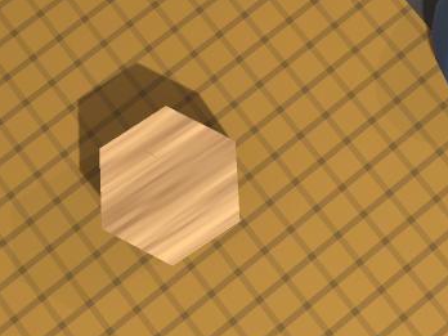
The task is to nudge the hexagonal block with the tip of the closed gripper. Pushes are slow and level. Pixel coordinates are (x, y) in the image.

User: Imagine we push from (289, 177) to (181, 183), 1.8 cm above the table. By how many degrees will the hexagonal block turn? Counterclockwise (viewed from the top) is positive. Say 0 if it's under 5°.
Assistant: 0
